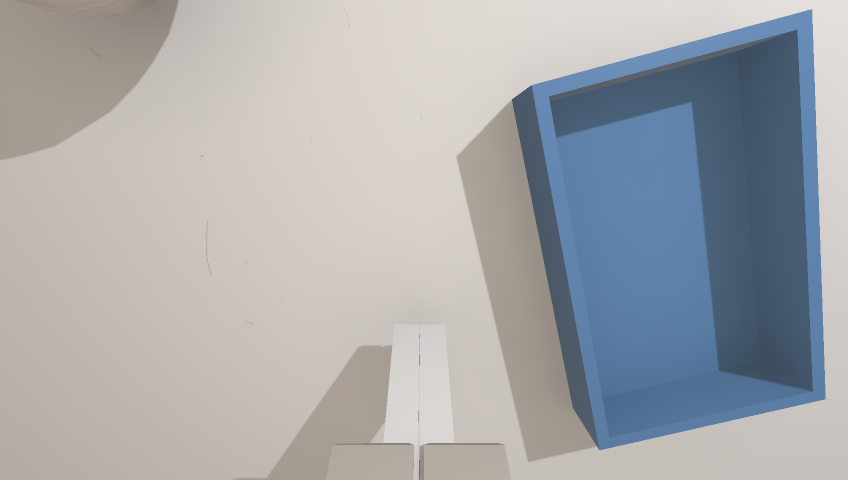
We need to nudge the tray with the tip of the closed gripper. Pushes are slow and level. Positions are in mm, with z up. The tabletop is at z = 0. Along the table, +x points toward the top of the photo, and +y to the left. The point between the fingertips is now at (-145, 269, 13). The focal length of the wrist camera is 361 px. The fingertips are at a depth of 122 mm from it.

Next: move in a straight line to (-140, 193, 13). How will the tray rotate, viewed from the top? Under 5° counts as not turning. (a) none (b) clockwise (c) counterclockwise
c
